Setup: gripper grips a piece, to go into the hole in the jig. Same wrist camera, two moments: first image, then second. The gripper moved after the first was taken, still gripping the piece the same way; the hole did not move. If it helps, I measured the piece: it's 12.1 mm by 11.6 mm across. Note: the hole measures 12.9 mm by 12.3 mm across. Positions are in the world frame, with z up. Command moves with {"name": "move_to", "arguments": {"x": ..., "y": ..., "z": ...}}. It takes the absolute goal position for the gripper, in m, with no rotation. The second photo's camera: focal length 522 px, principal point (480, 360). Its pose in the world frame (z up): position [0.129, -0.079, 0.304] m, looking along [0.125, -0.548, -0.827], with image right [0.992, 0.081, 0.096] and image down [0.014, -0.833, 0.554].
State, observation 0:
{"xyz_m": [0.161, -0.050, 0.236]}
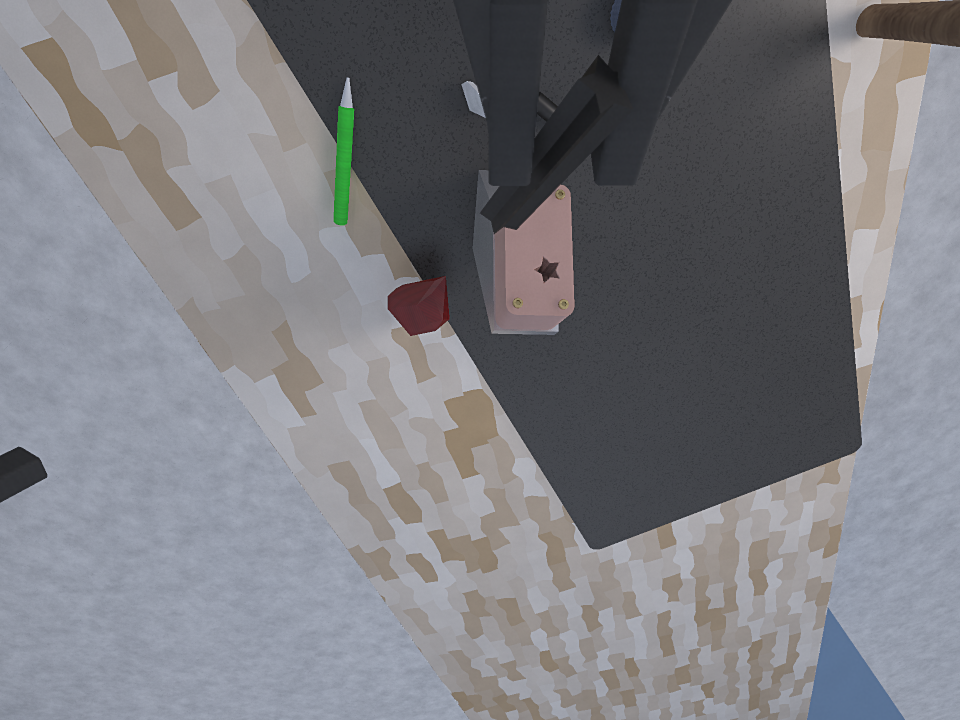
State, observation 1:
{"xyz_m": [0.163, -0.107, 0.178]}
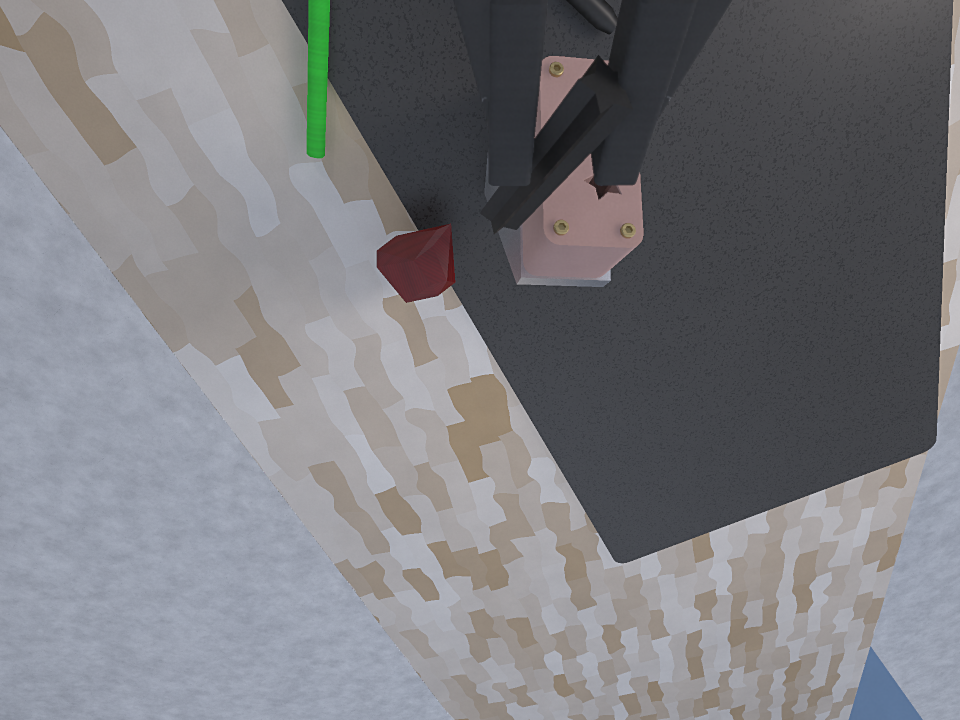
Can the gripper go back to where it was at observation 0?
{"name": "move_to", "arguments": {"x": 0.161, "y": -0.050, "z": 0.236}}
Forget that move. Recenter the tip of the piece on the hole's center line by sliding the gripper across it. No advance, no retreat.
{"name": "move_to", "arguments": {"x": 0.199, "y": -0.094, "z": 0.166}}
